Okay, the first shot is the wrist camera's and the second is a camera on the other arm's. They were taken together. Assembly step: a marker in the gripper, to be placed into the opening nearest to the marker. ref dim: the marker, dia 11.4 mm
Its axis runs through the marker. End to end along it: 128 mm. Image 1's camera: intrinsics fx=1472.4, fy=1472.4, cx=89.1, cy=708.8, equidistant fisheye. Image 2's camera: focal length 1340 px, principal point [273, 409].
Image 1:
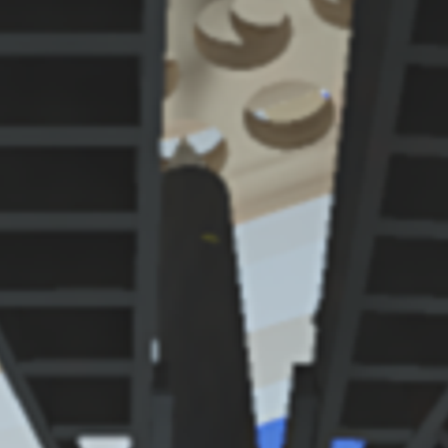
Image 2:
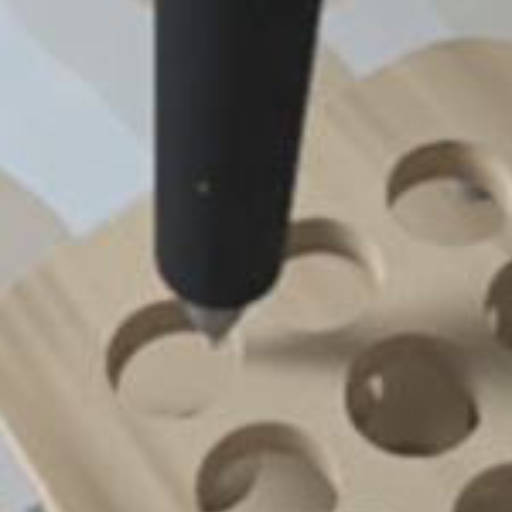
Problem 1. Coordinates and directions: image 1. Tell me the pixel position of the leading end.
[183, 140]
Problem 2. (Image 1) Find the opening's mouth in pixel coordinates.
[182, 154]
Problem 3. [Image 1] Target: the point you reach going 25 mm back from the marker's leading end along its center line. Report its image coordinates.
[192, 242]
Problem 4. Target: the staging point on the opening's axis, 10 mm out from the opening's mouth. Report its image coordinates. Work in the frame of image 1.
[186, 200]
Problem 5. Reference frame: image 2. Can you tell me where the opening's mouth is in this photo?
[173, 357]
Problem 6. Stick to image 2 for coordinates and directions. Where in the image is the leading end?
[212, 344]
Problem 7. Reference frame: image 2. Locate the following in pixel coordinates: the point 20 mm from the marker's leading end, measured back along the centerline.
[222, 220]
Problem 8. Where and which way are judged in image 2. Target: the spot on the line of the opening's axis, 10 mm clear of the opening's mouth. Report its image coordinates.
[159, 303]
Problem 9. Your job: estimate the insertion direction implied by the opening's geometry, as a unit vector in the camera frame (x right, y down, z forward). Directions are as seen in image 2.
[0.06, 0.45, 0.89]
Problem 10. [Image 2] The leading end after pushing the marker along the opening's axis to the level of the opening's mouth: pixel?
[214, 351]
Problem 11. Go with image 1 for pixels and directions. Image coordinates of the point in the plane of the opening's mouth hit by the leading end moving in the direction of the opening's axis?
[183, 133]
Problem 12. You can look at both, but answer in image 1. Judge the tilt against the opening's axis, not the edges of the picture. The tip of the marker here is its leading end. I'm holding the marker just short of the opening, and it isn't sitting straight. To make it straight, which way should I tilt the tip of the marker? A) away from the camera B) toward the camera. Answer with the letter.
B
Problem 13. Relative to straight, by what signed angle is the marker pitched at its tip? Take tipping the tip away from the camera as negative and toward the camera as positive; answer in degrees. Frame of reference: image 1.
-8°
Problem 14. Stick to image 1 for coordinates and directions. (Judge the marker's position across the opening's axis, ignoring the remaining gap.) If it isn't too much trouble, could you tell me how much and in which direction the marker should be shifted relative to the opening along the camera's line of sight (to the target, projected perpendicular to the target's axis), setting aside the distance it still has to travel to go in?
4.0 mm away from the camera
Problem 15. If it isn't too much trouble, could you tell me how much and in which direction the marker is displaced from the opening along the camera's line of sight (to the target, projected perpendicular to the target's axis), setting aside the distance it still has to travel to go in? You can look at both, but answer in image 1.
4.0 mm toward the camera
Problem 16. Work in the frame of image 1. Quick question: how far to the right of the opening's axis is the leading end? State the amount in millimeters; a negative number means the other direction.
0.3
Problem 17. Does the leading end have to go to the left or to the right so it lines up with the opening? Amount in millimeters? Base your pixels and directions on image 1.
0.3 mm left
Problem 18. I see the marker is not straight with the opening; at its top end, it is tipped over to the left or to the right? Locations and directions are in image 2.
It is tipped to the right.
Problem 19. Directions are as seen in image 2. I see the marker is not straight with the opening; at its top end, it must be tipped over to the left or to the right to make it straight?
It must be tipped to the left.
